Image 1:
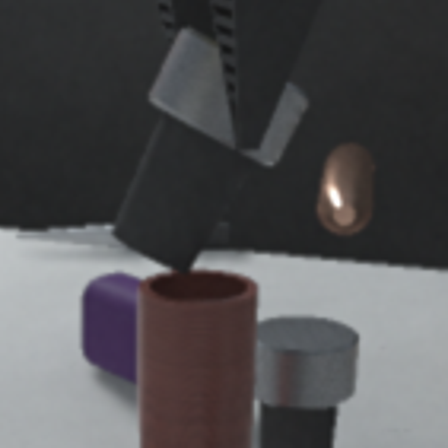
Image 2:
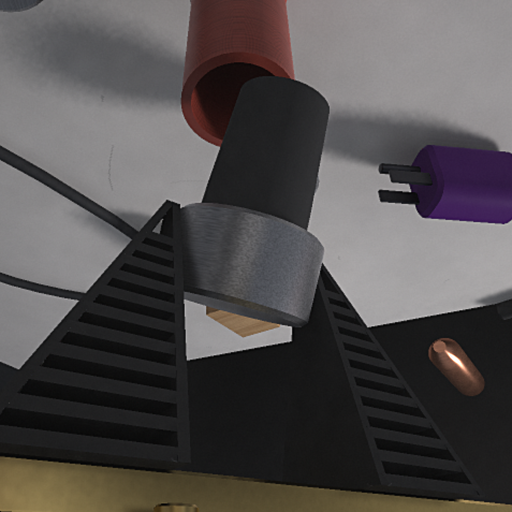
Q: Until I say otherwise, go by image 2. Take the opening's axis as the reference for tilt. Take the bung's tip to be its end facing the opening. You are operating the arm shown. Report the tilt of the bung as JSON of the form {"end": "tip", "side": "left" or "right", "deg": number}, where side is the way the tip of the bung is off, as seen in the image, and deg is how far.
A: {"end": "tip", "side": "right", "deg": 17}

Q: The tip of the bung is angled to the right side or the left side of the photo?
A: It is angled to the right side.

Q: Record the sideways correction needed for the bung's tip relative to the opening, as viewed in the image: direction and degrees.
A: Left, 17°

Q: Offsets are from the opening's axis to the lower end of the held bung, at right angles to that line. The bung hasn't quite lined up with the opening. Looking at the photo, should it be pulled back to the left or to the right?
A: It should be pulled back to the left.

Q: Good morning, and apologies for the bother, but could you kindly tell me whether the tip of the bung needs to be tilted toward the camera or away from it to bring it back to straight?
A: Away

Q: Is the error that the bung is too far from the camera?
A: No

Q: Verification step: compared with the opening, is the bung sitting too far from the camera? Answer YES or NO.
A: NO

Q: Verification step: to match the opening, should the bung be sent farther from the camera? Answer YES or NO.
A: YES
